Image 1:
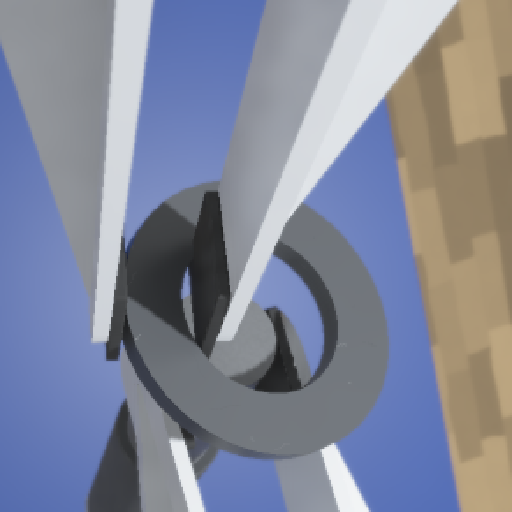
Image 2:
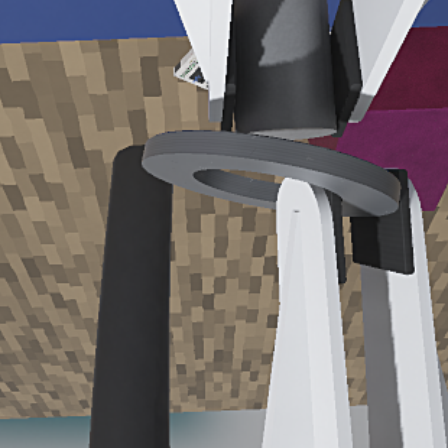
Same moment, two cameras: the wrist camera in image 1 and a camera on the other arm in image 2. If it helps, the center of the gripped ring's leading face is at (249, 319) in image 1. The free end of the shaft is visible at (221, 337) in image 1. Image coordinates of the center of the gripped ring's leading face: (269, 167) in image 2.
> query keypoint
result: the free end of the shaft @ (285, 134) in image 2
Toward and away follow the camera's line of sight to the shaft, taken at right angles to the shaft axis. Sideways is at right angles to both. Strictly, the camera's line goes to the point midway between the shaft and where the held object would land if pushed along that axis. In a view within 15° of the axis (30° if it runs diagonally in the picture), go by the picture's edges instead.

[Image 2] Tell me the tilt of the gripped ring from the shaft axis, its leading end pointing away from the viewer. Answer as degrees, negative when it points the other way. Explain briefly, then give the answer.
If it were straight, the gripped ring would be seen about 86° from end-on
It's seen about 78° from end-on
Its rear end leans 86 - 78 = 8° toward the viewer, so its leading end points away from the viewer
Answer: 8

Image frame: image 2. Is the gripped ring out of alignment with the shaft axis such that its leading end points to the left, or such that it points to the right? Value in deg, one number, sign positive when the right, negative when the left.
12

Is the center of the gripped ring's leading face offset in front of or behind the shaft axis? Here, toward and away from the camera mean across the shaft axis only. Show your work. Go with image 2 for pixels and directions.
Image 2: leading end at (269, 167), shaft at (285, 134)
Image 1: leading end at (249, 319), shaft at (221, 337)
Let g be the gap along the axis, d the offset away from image 2's camera, and s the offset to the right in image 2
s ≈ -3.9 mm
In image 2 it looks 6.9 mm out along the axis: 0.99 g + 0.12 d = 6.9
In image 1 it looks 2.9 mm across the axis (right is positive): -0.83 d - 0.56 s = 2.9
Solving: g = 7.1 mm, d = -0.9 mm
Answer: in front
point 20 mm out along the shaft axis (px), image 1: (246, 292)
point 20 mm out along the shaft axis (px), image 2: (291, 226)
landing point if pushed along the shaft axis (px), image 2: (267, 135)
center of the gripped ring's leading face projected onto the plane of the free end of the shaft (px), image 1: (240, 334)

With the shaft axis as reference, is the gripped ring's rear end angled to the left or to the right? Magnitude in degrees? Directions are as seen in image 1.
14° right
